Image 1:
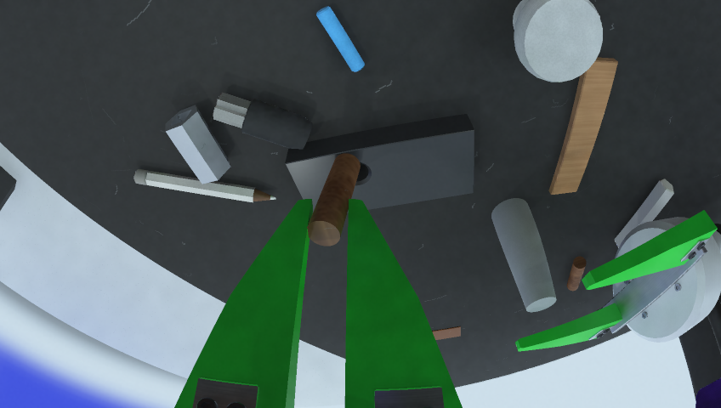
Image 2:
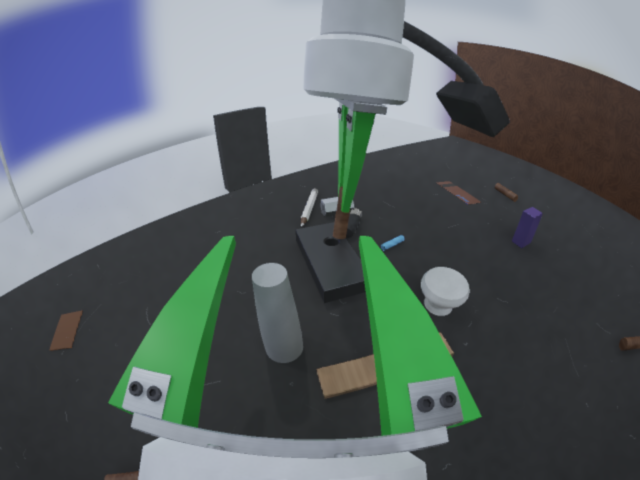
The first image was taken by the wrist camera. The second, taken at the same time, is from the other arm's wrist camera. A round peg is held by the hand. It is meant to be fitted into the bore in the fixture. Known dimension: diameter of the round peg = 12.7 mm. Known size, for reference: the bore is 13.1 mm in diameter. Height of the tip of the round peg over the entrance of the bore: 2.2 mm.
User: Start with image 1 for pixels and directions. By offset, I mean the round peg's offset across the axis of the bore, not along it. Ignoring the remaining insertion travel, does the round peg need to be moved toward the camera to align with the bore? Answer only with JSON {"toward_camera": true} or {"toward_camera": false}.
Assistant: {"toward_camera": false}
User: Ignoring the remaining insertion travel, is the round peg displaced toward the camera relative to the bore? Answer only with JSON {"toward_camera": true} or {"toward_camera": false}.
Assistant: {"toward_camera": true}
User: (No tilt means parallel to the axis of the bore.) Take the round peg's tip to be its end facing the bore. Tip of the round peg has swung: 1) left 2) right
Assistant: 2
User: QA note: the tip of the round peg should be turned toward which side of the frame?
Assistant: Left
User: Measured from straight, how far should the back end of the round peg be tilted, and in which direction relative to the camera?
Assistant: 8°, away from the camera
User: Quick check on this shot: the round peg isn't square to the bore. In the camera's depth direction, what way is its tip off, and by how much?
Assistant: Away from the camera, 8°
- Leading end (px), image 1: [347, 164]
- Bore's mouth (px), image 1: [355, 174]
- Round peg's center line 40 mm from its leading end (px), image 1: [327, 220]
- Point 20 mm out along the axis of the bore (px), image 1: [355, 203]
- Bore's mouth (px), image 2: [331, 241]
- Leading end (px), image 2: [339, 236]
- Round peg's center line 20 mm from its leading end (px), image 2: [342, 216]
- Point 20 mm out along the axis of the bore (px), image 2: [331, 223]
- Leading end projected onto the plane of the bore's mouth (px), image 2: [339, 238]
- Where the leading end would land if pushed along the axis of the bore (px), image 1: [347, 161]
